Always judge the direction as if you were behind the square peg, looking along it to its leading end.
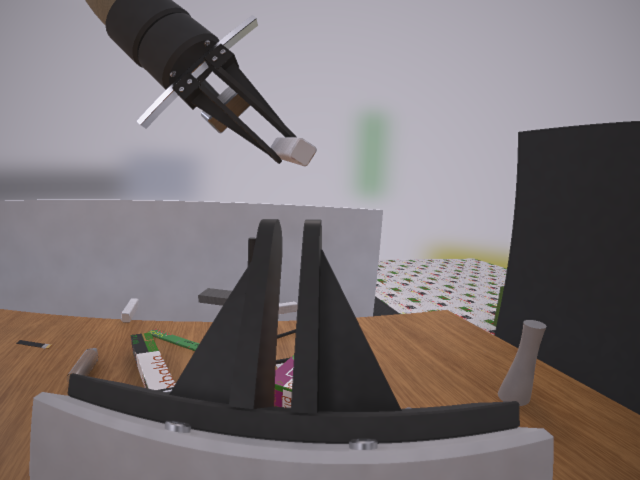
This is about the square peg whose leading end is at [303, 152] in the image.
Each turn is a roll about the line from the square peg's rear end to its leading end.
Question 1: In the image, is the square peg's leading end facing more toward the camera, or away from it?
Toward

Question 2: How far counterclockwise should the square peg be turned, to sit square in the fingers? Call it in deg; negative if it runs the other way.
14
